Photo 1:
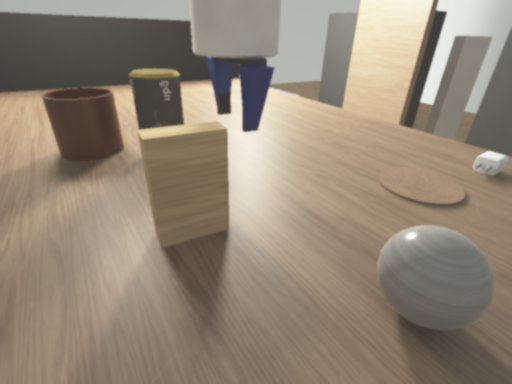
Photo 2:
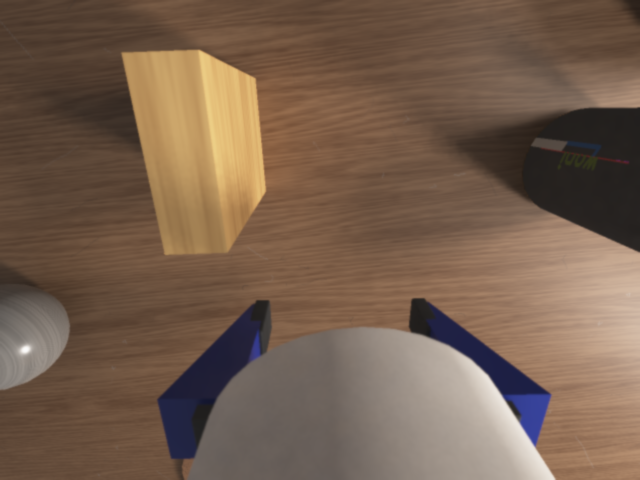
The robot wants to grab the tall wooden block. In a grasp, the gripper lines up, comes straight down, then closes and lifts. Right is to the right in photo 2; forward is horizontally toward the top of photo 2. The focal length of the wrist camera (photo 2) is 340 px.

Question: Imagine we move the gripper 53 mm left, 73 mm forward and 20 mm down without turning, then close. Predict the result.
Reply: It's held firmly, and lifts cleanly.

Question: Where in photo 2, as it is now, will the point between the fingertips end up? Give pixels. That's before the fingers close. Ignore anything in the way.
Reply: (220, 146)

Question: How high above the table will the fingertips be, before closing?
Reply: 67 mm

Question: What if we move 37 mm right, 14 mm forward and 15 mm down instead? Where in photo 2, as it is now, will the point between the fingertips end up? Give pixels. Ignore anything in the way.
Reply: (413, 271)

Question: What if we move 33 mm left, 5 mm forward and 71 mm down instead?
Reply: (282, 246)

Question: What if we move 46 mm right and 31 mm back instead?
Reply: (431, 367)

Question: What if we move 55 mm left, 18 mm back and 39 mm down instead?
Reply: (241, 302)
